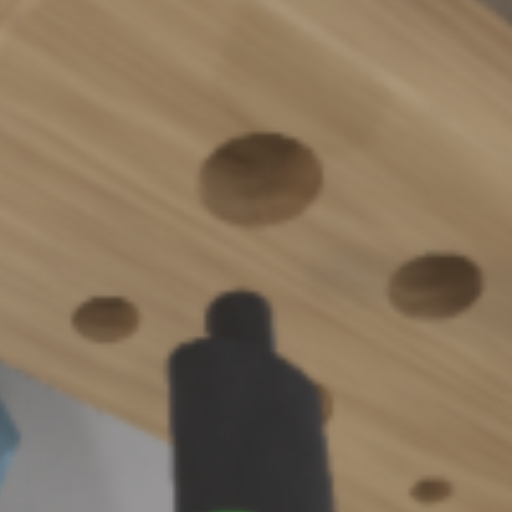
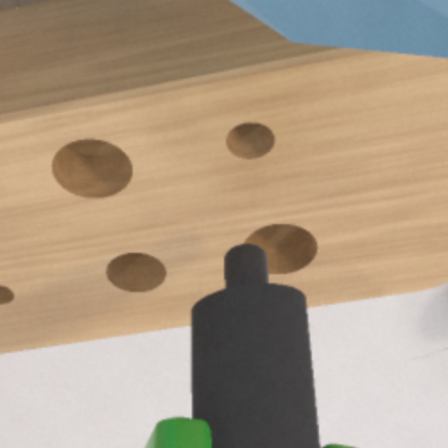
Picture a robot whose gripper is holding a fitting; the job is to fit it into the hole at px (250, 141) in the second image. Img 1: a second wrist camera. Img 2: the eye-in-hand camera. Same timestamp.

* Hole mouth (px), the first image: (106, 319)
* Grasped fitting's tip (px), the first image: (238, 312)
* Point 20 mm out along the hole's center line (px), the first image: (110, 480)
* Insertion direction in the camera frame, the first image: [-0.02, -0.74, 0.67]
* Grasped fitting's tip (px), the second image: (245, 257)
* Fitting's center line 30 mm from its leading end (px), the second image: (254, 436)
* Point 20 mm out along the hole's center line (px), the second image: (255, 248)
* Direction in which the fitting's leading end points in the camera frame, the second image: [0.00, -0.76, 0.65]
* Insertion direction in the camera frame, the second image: [0.01, -0.76, 0.65]
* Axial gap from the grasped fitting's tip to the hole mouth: 8.0 mm
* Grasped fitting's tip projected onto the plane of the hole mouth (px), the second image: (243, 217)
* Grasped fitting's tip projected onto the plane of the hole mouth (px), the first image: (233, 251)
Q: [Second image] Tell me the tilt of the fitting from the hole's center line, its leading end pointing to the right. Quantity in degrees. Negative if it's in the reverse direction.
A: -1
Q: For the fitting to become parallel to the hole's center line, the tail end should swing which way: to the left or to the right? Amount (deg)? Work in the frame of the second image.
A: Left, 1°
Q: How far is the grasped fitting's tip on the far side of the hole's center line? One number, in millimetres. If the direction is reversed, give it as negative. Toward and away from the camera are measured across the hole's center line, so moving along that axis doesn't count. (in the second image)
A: +14.9
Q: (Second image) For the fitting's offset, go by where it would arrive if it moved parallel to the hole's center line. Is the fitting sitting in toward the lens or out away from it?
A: out
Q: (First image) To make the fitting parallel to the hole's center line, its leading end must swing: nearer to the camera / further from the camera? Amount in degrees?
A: Nearer, 1°
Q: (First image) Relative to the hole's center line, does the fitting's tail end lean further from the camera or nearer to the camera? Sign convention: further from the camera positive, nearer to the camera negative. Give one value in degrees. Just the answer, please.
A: -1
